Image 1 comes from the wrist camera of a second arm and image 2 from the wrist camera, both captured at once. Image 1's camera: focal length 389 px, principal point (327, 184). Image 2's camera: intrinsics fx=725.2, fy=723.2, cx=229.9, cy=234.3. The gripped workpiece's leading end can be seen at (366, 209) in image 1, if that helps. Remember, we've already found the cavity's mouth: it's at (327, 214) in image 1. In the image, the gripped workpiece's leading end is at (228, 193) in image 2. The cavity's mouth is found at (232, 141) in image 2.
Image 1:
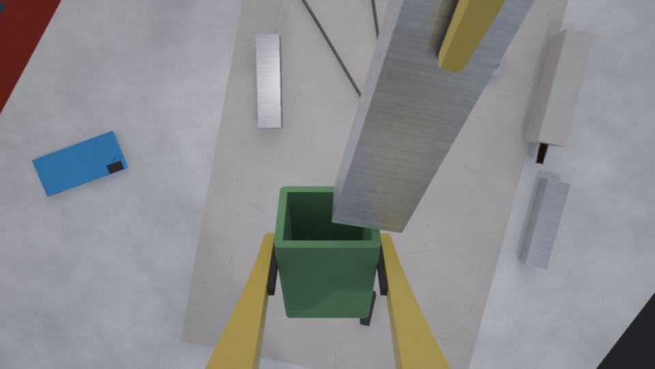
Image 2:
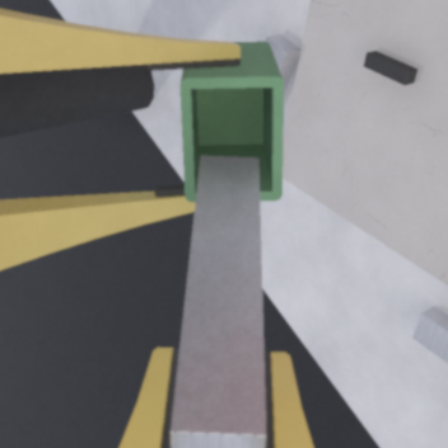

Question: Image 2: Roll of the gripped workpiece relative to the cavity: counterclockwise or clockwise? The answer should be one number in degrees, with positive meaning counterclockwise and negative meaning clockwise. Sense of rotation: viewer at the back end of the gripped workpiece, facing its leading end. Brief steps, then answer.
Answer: Across its leading end, its midline runs from (200, 192) to (256, 195)
Matched to the cavity, that would run from (200, 193) to (256, 193)
So it's rolled about 3° clockwise
Answer: -3
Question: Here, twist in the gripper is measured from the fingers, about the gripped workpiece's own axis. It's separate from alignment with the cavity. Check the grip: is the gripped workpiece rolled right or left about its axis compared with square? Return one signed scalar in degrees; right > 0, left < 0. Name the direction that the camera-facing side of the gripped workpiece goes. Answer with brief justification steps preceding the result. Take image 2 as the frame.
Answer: Across its leading end, its midline runs from (200, 192) to (256, 195)
Square in the fingers, that would run from (200, 192) to (256, 195)
So it's rolled about 0°
Answer: 0
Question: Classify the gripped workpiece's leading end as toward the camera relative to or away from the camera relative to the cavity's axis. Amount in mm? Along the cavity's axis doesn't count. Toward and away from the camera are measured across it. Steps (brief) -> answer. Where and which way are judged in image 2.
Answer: Image 2: leading end at (228, 193), cavity at (232, 141)
Image 1: leading end at (366, 209), cavity at (327, 214)
Let g be the gap along the axis, d the offset away from image 2's camera, and s the offset to the right in image 2
s ≈ -1.8 mm
In image 2 it looks 12.8 mm out along the axis: 0.3 g + 0.95 d + 0.02 s = 12.8
In image 1 it looks 1.7 mm out along the axis: 0.63 g + 0.03 d + 0.77 s = 1.7
Solving: g = 4.3 mm, d = 12.1 mm
Answer: Away, 12.1 mm
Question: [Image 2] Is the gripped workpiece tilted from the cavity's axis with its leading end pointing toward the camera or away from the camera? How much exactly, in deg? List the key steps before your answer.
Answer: If it were straight, the gripped workpiece would be seen about 22° from end-on
It's seen about 32° from end-on
Its back end leans 32 - 22 = 10° away from the camera, so its leading end points toward the camera
Answer: Toward, 10 deg
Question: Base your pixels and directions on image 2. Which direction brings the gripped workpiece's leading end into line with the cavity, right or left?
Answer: Right
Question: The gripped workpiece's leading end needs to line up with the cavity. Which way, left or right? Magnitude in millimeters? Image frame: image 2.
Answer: Right, 1.8 mm
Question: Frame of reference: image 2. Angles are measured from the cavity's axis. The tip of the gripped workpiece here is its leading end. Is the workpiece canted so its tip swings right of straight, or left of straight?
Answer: Right
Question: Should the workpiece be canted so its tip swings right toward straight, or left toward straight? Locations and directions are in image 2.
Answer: Left
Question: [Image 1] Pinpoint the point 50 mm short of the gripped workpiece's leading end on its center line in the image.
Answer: (426, 66)
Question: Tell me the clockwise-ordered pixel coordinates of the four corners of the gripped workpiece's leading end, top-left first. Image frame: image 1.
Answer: (333, 186), (398, 197), (401, 233), (331, 222)
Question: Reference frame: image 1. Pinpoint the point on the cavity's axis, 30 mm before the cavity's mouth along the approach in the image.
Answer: (327, 141)
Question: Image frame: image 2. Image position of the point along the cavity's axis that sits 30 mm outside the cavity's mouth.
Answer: (235, 185)
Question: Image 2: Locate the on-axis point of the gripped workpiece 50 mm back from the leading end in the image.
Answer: (222, 331)
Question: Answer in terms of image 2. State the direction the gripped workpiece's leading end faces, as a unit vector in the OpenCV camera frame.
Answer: [0.02, -0.58, 0.82]
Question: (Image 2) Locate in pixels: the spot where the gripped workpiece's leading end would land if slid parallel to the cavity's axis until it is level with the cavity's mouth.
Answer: (228, 187)
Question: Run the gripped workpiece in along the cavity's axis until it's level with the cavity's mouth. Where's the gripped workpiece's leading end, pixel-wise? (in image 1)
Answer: (365, 218)
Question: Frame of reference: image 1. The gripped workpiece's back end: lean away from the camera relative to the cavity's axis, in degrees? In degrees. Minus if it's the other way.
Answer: -1
